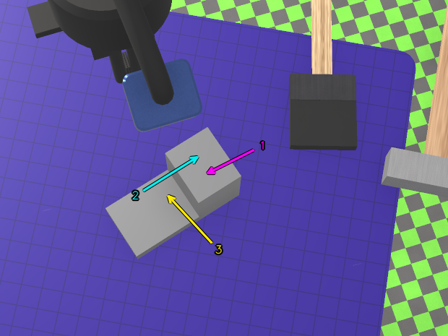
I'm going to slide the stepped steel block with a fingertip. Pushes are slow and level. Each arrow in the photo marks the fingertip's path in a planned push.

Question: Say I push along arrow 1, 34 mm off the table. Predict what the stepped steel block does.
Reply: It slides along with almost no turn.

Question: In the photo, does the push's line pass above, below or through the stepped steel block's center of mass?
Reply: Through it

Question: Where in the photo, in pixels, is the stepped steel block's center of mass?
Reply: (190, 184)
